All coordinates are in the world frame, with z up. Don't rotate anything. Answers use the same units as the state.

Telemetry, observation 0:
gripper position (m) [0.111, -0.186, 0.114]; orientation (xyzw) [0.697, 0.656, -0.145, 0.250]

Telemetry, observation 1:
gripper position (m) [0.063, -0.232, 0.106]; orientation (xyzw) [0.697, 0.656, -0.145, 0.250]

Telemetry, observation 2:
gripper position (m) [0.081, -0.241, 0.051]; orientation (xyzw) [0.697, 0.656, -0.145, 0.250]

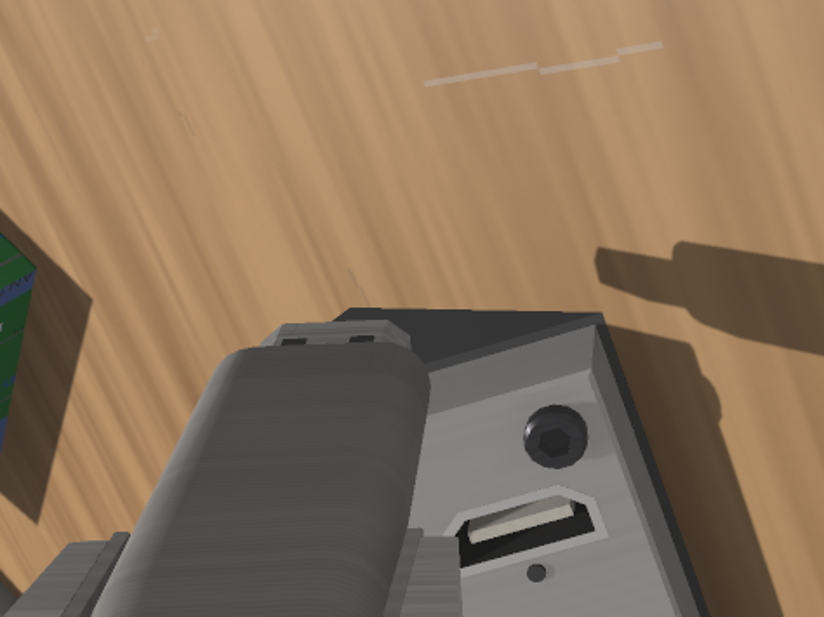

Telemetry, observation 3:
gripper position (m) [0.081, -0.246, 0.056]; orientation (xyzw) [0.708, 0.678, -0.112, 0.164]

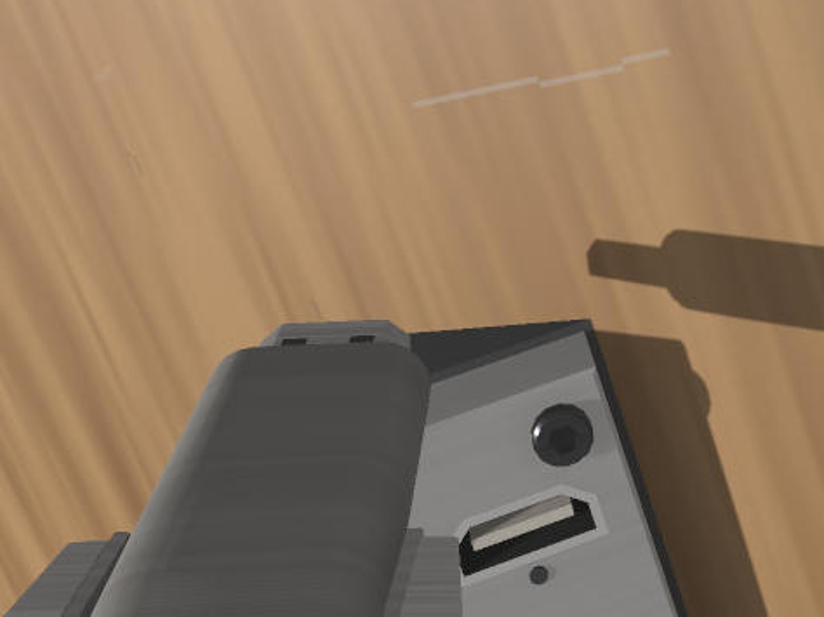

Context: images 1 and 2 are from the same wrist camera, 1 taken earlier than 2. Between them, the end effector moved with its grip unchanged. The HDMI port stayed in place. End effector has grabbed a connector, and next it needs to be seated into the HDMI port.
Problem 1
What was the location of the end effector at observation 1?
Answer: [0.063, -0.232, 0.106]
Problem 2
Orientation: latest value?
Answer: [0.708, 0.678, -0.112, 0.164]
